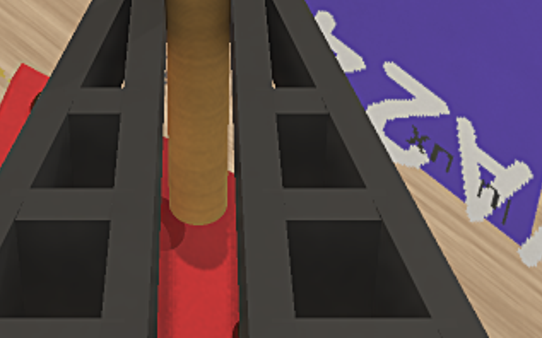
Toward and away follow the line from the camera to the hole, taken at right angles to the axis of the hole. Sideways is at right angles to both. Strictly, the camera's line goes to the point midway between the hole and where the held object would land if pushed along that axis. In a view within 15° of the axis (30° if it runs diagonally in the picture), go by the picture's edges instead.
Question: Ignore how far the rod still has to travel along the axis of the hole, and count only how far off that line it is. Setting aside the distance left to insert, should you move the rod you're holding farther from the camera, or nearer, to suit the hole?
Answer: Farther

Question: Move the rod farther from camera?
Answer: Yes

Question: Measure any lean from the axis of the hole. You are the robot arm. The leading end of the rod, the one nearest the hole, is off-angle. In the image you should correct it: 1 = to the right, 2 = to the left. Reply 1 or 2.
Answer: 2

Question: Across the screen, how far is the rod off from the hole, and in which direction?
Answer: 2 mm to the right

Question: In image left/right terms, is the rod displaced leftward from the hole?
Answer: No
